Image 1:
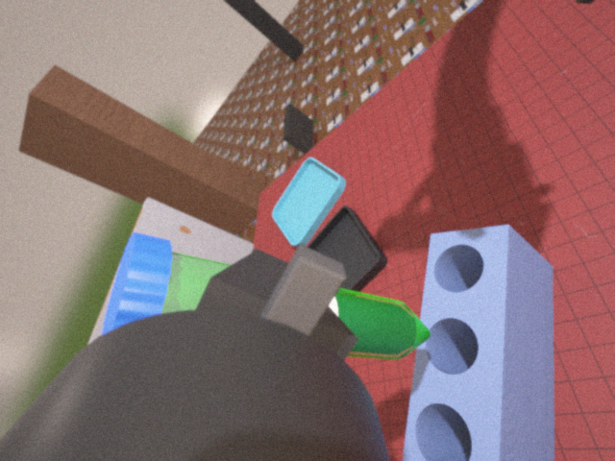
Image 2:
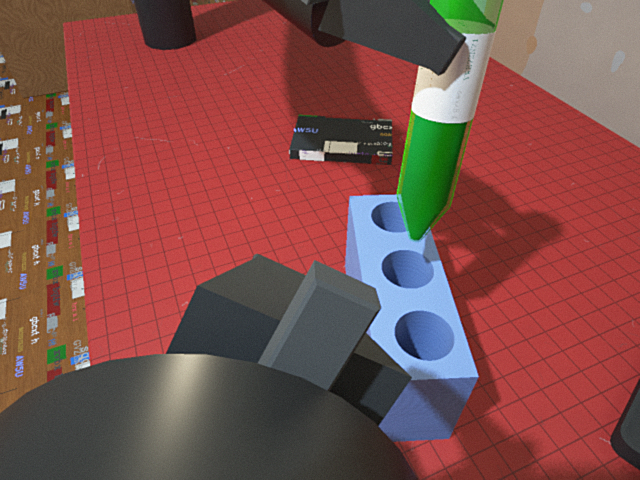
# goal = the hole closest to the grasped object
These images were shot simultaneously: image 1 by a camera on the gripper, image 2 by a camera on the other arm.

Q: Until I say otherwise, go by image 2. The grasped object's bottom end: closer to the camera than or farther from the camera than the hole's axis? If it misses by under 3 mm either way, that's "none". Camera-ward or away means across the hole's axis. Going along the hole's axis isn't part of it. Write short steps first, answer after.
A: Image 2: tip at [415, 238], hole at [407, 268]
Image 1: tip at [424, 333], hole at [450, 345]
Let g be the gap along the axis, d the offset away from image 2's camera, and s the offset to the right in image 2
s ≈ 0.8 mm
In image 2 it looks 15.6 mm out along the axis: 0.69 g + 0.73 d = 15.6
In image 1 it looks -0.7 mm across the axis (down is positive): 0.99 d - 0.12 s = -0.7
Solving: g = 23.3 mm, d = -0.6 mm
Answer: none
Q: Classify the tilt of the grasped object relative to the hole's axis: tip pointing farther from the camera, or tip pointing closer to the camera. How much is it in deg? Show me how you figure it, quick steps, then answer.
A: Tip at [415, 238]
50 mm back along its center line: [434, 147]
If it were straight, that would be at [432, 155]
The difference has a component of 9.4 px farther from the camera
At about 1.25 px/mm, that's 9.4 / 1.25 = 7.5 mm
Its rear end leans asin(7.5 / 50) = 9° that way, so its tip points closer to the camera
Answer: 9° closer
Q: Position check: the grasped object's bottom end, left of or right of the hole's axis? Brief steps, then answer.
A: Tip at [415, 238], hole at [407, 268]
Gap along the axis ≈ 23.4 mm
Pushed straight in, it lands at [408, 269]
Its miss has a component of 1.5 px right
Scale that way ≈ 1.87 px/mm
Offset = 1.5 / 1.87 = 0.8 mm
Answer: Right
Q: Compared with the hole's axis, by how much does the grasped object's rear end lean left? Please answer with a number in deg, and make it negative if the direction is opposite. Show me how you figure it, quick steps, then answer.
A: Tip at [415, 238]
50 mm back along its center line: [434, 147]
If it were straight, that would be at [432, 155]
The difference has a component of 1.0 px right
At about 2.32 px/mm, that's 1.0 / 2.32 = 0.4 mm
Its rear end leans asin(0.4 / 50) = 0° that way
Answer: 0
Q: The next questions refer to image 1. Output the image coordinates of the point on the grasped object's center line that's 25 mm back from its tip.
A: [389, 328]
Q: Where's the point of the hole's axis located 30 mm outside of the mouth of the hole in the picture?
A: [417, 332]
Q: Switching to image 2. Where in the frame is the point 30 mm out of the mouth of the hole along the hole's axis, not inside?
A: [415, 228]
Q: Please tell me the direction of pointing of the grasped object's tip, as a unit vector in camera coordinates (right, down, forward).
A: [-0.05, 0.81, 0.59]
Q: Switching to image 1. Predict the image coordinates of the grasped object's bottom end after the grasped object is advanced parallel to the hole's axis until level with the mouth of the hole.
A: [449, 343]
